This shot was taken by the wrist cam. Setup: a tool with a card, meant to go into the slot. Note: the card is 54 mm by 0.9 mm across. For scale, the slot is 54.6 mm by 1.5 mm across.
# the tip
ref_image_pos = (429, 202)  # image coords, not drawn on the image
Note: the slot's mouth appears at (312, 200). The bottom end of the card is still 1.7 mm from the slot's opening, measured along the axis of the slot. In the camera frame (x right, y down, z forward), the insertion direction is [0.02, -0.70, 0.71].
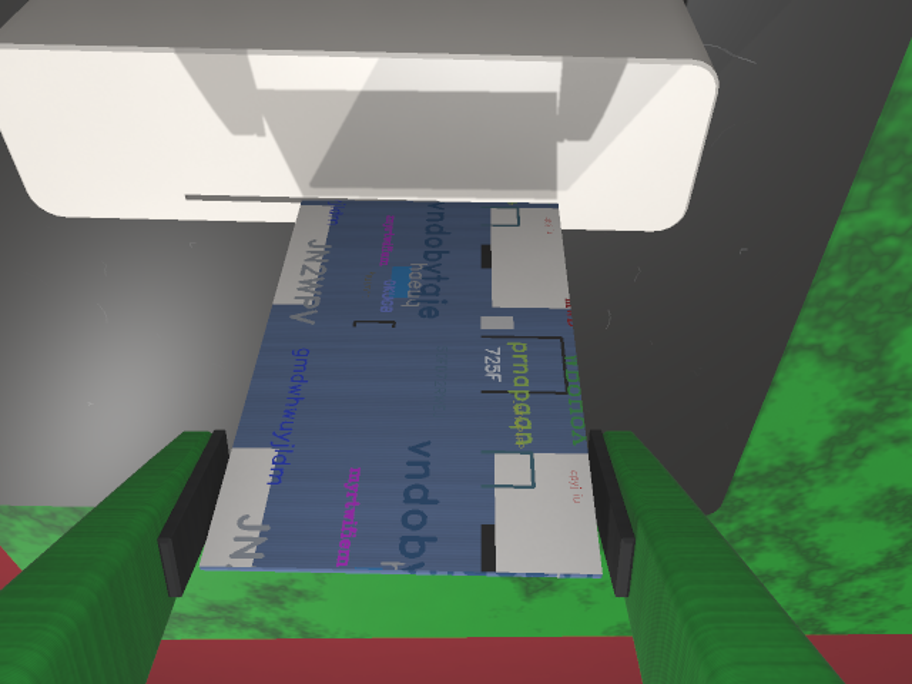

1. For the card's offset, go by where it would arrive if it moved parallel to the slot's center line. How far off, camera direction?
6.4 mm too close to the camera.
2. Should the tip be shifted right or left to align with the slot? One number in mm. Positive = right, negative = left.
-24.4
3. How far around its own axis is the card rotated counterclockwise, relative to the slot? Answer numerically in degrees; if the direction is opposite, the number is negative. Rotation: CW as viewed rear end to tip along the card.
0.8
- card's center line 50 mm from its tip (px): (415, 376)
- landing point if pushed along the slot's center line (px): (430, 198)
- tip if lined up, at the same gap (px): (311, 205)
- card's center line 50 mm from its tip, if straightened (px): (415, 376)
